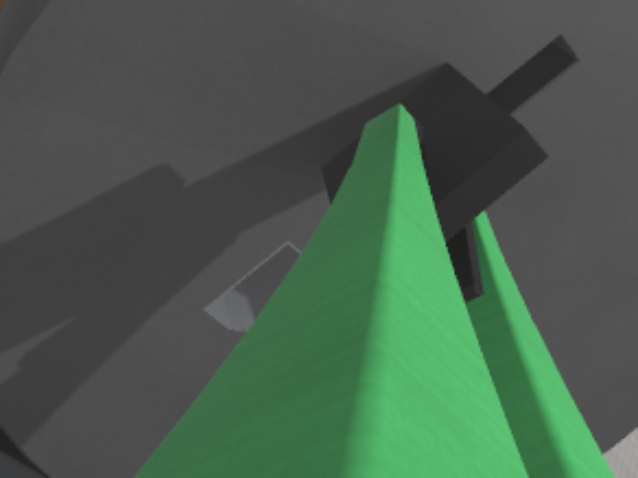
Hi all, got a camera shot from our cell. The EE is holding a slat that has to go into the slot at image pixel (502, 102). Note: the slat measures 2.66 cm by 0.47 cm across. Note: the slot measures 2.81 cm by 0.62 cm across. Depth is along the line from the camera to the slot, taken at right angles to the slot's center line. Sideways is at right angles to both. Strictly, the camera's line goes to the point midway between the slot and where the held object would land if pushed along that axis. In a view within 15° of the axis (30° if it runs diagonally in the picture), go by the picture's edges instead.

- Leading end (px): (392, 125)
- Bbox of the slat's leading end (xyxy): [320, 61, 464, 188]
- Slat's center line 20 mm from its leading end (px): (415, 162)
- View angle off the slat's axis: 17.6°
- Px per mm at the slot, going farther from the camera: 4.8
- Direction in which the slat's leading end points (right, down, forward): [-0.11, -0.23, 0.97]
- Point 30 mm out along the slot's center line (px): (592, 196)
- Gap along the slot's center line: 1 mm
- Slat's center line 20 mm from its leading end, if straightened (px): (434, 189)
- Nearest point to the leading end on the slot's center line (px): (505, 105)
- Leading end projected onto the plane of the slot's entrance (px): (390, 122)
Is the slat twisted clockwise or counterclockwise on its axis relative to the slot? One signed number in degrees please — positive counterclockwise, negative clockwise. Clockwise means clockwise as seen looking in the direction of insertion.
+0.6
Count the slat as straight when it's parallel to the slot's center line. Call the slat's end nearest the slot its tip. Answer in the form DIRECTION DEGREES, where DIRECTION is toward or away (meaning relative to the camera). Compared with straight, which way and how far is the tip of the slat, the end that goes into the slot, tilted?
away 15.2
